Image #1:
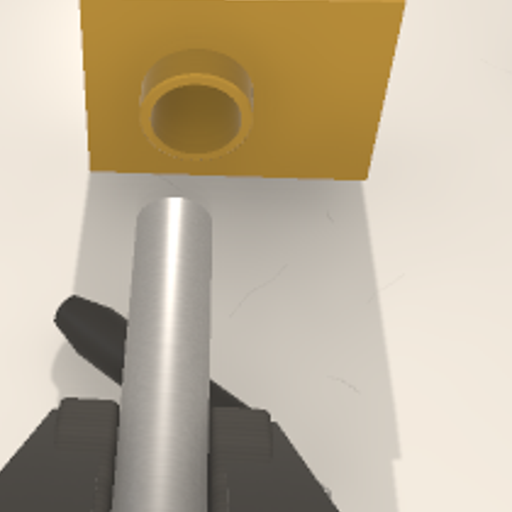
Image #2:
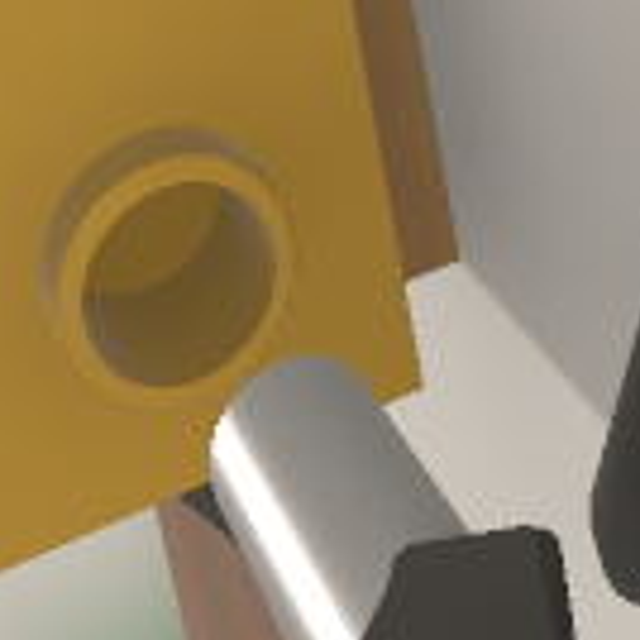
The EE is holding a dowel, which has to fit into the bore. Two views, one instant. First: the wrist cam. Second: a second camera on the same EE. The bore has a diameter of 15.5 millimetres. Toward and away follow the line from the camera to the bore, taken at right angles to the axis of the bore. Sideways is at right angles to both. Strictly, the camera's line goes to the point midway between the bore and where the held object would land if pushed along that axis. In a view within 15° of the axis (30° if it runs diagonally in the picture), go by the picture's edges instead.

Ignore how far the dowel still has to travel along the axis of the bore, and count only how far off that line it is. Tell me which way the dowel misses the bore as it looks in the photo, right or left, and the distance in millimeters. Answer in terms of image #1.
Left, 2.8 millimeters
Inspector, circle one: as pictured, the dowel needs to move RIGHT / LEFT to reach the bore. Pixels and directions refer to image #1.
Right
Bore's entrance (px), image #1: (195, 120)
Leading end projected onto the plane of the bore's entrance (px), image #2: (213, 308)
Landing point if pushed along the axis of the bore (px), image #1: (179, 129)
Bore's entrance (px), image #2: (180, 284)
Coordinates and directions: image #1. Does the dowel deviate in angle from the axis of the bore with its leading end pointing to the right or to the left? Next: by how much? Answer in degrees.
0°
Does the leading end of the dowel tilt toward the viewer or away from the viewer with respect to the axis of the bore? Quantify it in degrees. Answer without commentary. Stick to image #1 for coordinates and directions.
0°
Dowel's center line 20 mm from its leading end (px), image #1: (169, 318)
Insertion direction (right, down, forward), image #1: [0.07, -0.75, 0.65]
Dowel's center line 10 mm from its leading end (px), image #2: (335, 513)
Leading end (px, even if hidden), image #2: (290, 437)
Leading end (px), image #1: (174, 218)
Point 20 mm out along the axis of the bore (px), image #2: (248, 403)
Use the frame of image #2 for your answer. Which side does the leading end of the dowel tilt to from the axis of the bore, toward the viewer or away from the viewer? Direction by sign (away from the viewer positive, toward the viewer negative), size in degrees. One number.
0
